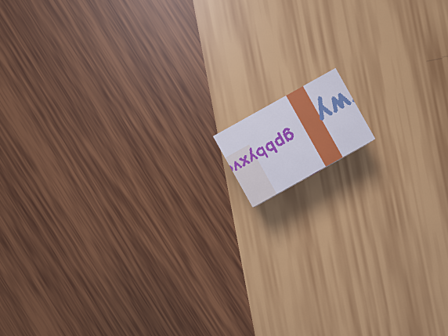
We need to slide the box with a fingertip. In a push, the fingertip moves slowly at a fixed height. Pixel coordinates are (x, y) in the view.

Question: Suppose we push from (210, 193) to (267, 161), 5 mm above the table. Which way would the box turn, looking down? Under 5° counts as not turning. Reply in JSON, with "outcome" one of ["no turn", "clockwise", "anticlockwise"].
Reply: {"outcome": "no turn"}
